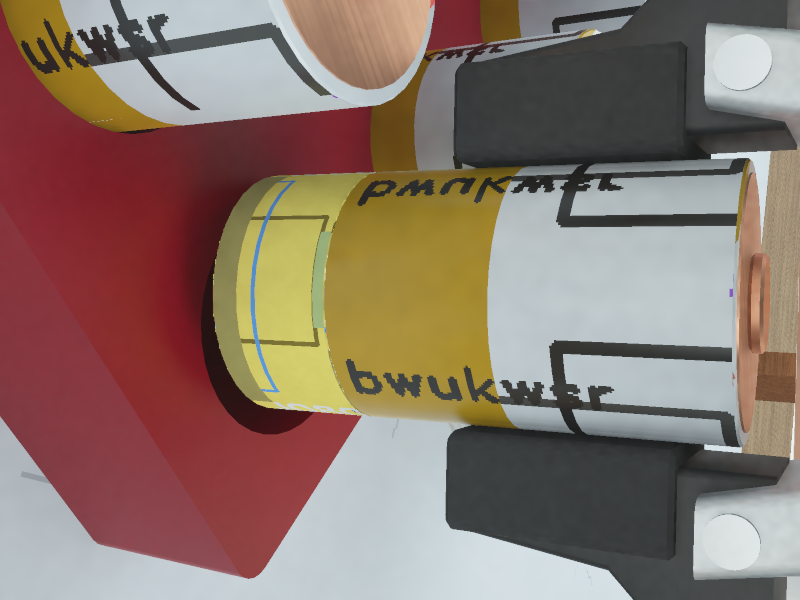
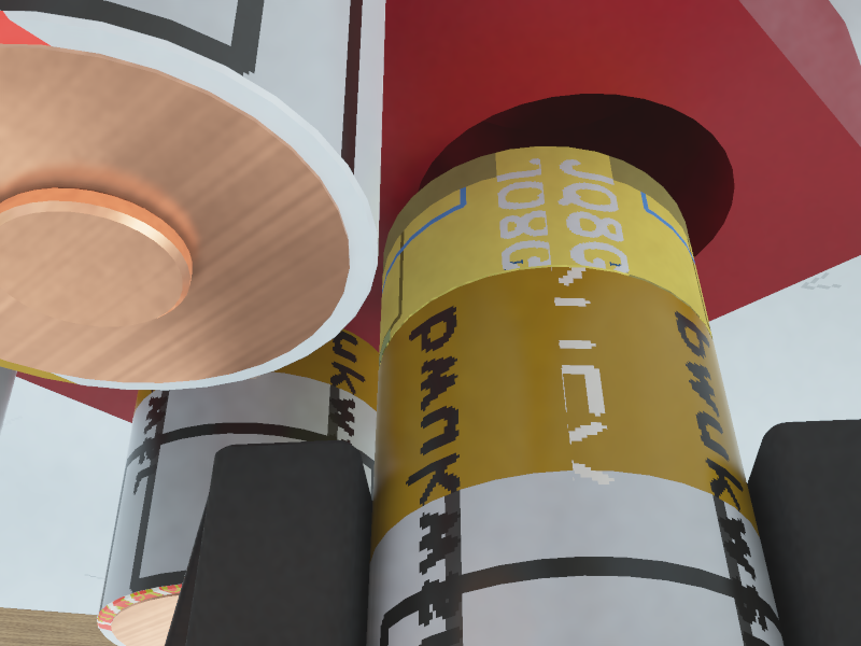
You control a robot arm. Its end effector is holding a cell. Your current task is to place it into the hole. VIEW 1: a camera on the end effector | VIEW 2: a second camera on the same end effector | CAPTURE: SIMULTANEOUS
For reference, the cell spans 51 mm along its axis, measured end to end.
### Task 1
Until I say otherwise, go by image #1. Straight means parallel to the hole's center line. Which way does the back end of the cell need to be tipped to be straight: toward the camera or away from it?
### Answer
The back end needs to be tipped toward the camera.
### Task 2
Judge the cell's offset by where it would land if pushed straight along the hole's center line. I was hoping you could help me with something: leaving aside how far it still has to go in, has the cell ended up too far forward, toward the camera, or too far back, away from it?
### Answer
forward
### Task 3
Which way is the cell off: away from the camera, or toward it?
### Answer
toward
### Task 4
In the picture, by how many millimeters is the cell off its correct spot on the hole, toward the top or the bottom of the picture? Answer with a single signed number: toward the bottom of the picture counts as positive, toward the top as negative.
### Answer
-3 mm
